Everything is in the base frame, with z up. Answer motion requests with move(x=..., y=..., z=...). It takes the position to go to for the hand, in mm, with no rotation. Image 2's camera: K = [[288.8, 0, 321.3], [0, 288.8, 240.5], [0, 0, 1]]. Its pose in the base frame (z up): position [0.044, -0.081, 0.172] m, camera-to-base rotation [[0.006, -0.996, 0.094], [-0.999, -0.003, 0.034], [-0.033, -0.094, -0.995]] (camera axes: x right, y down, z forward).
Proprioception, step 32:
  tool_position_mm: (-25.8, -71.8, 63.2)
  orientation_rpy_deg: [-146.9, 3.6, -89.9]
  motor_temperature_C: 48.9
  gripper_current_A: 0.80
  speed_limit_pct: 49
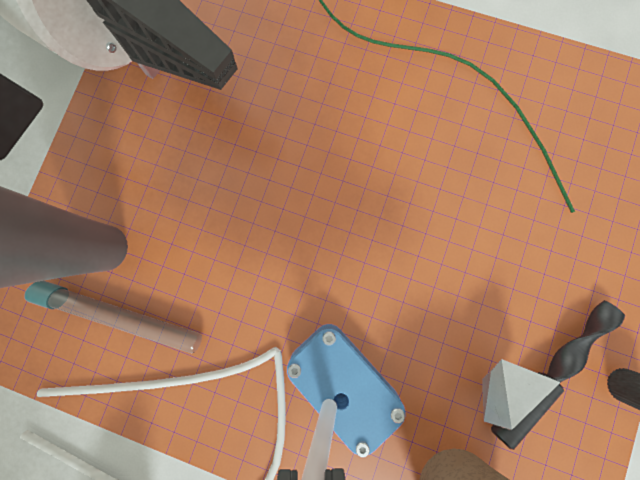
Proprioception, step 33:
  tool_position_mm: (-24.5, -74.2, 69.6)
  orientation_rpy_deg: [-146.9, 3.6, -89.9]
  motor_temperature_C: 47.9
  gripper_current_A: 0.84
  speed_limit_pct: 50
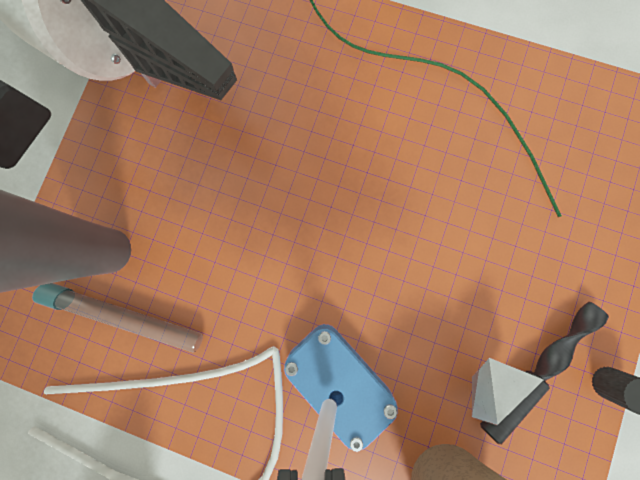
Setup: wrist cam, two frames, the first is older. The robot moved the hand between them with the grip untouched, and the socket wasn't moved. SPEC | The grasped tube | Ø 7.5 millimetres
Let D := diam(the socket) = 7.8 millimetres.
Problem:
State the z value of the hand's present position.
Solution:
69.6

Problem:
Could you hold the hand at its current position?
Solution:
move(x=-24.5, y=-74.2, z=69.6)

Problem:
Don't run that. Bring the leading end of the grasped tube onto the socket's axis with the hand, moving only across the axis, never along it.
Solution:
move(x=-23.9, y=-77.8, z=69.6)

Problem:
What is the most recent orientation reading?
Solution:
[-146.9, 3.6, -89.9]
